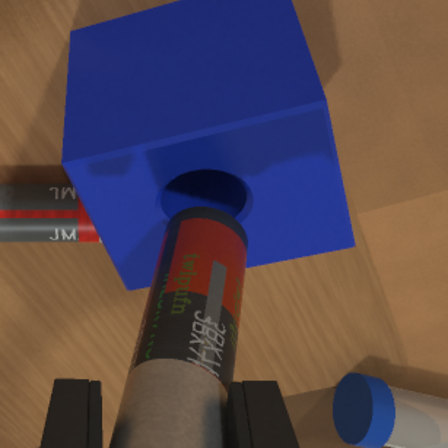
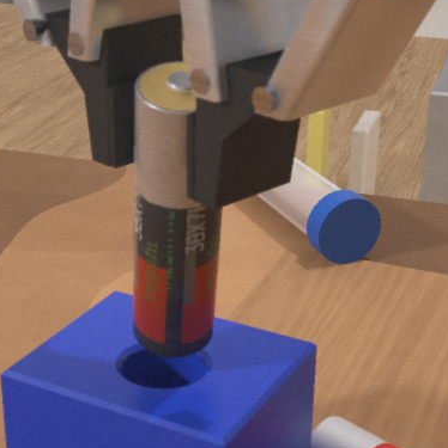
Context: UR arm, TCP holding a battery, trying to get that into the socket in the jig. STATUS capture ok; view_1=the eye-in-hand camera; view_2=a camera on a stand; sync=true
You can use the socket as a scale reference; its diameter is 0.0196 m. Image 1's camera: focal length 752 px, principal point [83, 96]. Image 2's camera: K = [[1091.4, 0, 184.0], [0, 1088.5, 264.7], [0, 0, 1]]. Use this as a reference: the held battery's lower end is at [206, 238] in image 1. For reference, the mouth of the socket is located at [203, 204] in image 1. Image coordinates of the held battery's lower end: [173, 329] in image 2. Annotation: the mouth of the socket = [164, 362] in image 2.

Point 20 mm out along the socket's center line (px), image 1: [213, 276]
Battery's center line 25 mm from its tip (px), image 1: [190, 322]
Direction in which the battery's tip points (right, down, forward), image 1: [0.26, -0.49, 0.84]
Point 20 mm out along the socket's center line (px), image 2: [163, 285]
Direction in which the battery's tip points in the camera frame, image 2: [-0.04, 0.75, 0.66]
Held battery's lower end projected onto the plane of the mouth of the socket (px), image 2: [173, 358]
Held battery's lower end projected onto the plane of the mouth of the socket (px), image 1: [202, 212]
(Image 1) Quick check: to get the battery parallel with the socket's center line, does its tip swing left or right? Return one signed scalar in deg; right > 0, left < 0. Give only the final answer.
-11
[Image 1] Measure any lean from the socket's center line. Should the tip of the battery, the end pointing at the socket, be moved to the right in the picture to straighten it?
No
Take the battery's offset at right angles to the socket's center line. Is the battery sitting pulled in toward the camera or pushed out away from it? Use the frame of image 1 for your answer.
Pushed out away from the camera, 2.7 mm.
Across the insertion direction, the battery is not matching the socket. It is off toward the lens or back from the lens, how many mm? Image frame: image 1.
Back from the lens, 2.7 mm.
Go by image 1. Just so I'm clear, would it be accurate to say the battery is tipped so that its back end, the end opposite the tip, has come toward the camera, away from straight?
Yes
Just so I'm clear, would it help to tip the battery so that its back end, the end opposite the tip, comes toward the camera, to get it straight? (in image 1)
No
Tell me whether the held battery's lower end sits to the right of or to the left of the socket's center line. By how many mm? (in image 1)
Left, 0.5 mm
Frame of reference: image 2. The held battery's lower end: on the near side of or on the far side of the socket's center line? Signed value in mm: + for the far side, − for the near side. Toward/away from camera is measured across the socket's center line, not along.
+1.8
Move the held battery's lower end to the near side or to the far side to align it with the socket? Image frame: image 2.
Near side
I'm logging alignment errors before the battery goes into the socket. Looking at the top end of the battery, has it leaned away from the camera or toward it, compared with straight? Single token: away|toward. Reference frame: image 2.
toward
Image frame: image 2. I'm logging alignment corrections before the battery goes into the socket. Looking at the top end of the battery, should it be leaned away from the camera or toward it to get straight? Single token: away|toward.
away
